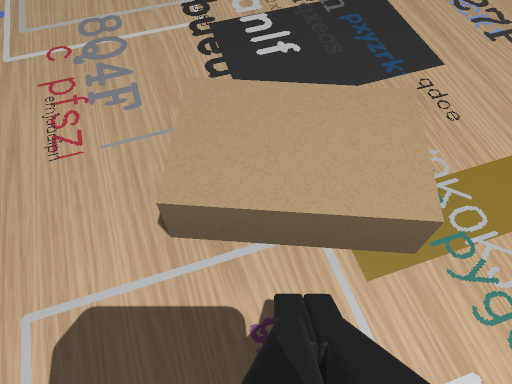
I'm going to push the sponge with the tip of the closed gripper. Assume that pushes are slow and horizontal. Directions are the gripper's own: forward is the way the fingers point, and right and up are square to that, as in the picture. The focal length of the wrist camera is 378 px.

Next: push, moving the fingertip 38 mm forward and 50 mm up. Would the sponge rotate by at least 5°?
No.

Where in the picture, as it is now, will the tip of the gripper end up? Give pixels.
(295, 167)

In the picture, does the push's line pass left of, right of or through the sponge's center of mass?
Through it
